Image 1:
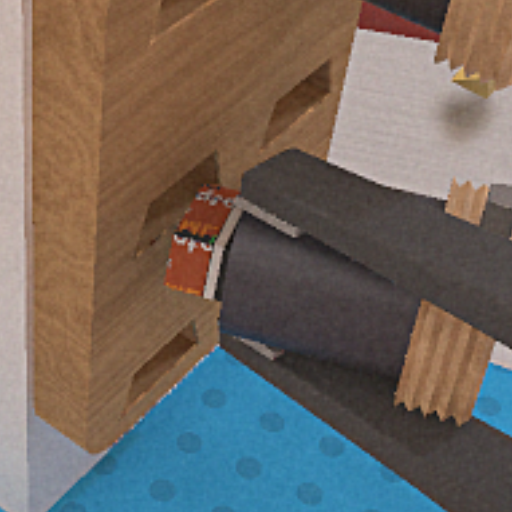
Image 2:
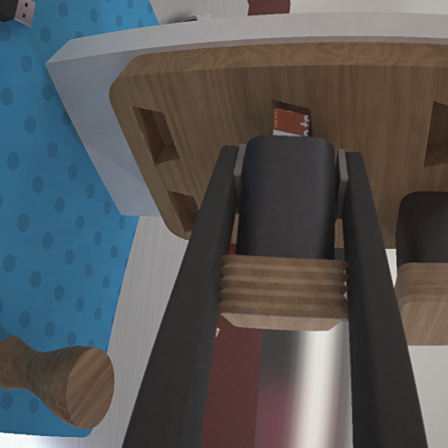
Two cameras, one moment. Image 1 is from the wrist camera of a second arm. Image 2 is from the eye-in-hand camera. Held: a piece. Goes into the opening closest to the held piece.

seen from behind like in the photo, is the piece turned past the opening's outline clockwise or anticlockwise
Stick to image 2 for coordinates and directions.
clockwise

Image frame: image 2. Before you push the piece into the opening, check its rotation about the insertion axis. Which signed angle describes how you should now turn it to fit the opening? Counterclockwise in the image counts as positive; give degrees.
+8°

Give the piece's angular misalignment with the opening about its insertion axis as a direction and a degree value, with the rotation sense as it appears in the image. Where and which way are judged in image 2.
clockwise 8 deg

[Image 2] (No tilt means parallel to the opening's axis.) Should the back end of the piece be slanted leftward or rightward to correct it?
It should be slanted leftward.

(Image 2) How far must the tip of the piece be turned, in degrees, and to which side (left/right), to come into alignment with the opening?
6 degrees, right

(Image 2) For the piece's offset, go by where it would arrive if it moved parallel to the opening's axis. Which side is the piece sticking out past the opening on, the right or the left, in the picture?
left

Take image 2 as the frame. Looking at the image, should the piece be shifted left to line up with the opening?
No

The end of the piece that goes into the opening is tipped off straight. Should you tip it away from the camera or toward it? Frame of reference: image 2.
away

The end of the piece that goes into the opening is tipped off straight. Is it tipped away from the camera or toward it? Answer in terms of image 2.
toward

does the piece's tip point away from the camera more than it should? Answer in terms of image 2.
no

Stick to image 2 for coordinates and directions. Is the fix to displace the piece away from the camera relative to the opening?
Yes

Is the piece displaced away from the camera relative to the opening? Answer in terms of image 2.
No

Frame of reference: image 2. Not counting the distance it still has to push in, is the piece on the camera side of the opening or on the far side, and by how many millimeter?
On the camera side, 7 mm.
